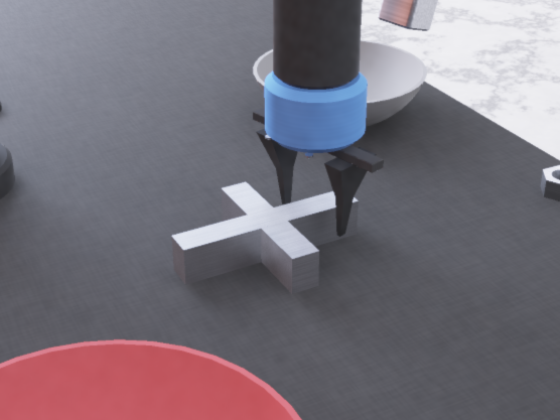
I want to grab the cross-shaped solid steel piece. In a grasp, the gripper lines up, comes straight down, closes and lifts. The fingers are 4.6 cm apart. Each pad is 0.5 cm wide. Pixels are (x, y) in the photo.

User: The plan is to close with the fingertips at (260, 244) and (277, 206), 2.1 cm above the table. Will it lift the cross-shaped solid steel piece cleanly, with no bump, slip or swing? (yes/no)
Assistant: yes
